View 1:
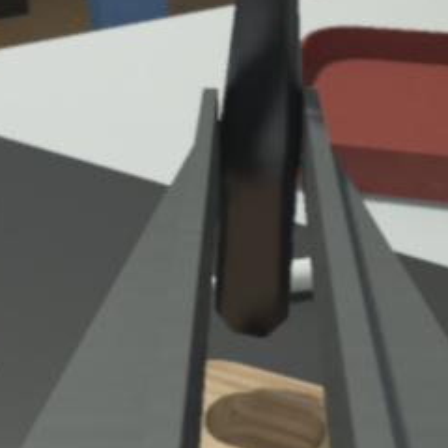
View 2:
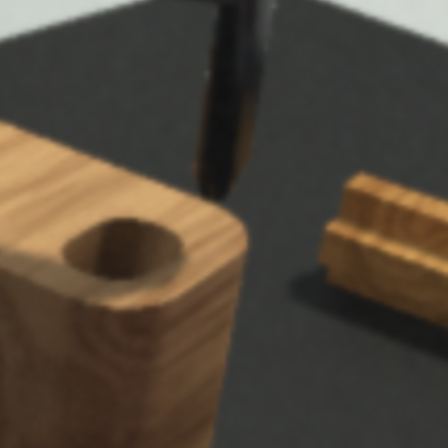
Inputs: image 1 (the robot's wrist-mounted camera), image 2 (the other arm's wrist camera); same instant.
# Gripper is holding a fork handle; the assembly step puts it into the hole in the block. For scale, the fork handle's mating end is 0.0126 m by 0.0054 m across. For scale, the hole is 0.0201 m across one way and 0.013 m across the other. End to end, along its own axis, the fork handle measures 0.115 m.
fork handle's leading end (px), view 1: (250, 329)
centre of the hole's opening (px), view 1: (264, 424)
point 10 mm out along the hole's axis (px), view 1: (263, 375)
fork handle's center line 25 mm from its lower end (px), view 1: (257, 200)
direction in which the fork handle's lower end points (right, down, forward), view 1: [-0.04, 0.90, 0.44]
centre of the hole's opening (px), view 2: (122, 248)
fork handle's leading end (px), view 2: (218, 189)
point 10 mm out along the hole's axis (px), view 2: (132, 182)
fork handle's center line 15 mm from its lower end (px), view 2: (232, 88)
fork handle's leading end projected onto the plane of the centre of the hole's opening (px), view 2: (206, 257)
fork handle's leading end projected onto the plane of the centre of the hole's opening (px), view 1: (251, 378)
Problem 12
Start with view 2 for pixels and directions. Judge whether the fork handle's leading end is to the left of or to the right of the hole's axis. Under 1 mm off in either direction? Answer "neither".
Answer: right
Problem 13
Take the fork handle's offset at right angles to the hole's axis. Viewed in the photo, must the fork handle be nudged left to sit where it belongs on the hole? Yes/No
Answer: Yes
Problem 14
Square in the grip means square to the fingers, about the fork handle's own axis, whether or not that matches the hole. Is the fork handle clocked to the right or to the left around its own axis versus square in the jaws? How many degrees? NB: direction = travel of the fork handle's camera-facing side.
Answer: 12.5 deg left
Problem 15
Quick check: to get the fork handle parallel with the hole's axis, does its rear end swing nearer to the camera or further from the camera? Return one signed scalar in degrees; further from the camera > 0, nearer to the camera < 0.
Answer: 3.1
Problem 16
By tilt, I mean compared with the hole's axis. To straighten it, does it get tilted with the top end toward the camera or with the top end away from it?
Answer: Top away
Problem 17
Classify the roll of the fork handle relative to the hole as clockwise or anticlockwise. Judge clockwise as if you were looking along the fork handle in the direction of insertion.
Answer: anticlockwise
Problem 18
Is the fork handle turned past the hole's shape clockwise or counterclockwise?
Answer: counterclockwise
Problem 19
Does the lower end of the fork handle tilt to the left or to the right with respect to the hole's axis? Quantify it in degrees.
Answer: 1.4 deg right
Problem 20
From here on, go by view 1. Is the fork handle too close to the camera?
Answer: No.
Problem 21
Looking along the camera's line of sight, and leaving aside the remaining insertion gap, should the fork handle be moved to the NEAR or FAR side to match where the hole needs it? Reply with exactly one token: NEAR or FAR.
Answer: NEAR
